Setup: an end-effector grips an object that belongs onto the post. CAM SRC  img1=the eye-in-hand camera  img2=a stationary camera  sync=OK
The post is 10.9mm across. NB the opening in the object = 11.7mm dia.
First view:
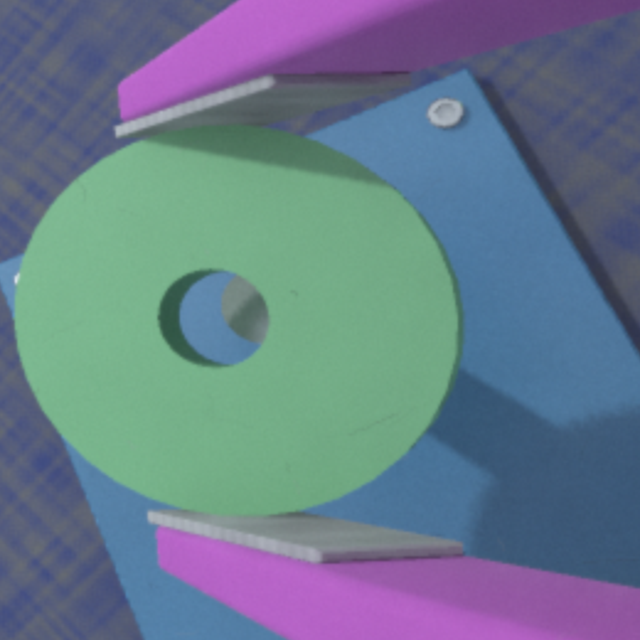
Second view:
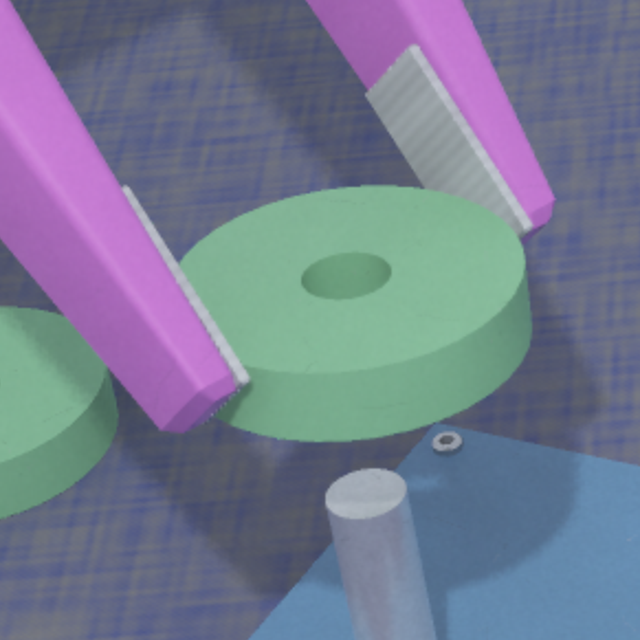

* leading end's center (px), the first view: (231, 317)
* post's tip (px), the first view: (265, 305)
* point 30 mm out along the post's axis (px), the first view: (214, 287)
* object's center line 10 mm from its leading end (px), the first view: (212, 318)
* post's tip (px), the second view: (365, 493)
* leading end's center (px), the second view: (355, 344)
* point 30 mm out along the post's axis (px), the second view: (327, 307)
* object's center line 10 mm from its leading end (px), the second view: (346, 278)
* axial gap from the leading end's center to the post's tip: 22.4 mm
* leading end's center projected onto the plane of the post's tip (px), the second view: (383, 481)
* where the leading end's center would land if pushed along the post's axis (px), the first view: (267, 327)

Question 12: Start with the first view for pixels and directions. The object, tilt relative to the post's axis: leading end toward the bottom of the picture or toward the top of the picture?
up

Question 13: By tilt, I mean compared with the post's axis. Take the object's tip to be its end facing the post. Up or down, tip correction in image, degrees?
Down 4°

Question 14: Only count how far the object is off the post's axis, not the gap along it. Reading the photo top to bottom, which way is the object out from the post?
Toward the bottom

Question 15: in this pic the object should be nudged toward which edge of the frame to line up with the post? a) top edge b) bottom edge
a

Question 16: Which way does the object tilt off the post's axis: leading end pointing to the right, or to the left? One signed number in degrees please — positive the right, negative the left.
0
